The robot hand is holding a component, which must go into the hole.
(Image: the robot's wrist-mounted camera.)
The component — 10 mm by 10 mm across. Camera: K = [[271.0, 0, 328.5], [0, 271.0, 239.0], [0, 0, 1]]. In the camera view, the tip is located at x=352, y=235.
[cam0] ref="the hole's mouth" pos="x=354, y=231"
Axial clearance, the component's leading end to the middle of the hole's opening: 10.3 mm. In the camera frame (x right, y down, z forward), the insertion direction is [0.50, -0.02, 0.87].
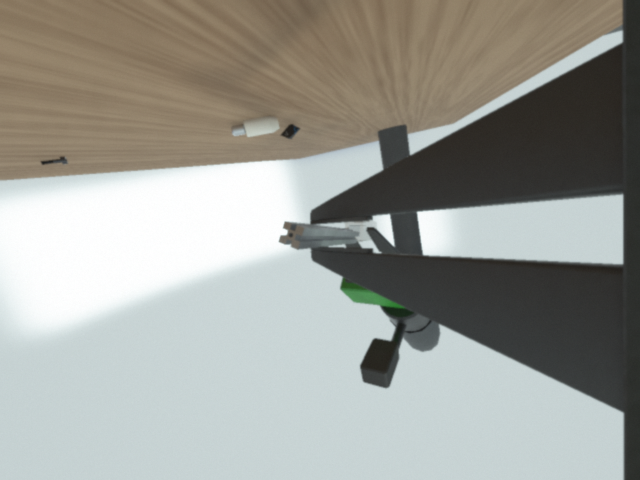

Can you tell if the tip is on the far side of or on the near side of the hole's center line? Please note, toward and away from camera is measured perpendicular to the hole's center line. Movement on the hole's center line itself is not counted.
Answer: Near side
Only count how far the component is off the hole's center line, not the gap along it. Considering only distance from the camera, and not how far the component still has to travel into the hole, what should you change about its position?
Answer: Move it farther from the camera
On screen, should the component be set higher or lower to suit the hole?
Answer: higher
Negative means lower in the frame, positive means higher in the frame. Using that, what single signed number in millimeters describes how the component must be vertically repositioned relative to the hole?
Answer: +4 mm
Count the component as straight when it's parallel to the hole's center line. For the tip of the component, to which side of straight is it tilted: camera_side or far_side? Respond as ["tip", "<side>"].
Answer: ["tip", "far_side"]
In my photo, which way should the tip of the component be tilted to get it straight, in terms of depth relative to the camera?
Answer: Toward the camera
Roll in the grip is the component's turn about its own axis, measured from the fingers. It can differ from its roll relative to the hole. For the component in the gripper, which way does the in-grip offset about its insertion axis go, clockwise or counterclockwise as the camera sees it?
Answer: clockwise
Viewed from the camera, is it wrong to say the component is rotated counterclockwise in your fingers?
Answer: Yes
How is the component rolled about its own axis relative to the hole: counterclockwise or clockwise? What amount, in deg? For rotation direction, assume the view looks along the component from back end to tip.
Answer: Clockwise, 20°
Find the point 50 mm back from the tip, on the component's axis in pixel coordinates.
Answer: x=338, y=235
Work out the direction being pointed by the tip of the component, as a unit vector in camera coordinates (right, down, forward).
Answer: [0.29, -0.01, 0.96]
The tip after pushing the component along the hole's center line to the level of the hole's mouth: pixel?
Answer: x=357, y=235
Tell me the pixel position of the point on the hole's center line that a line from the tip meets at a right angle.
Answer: x=349, y=231
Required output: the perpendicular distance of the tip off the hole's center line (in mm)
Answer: 6 mm
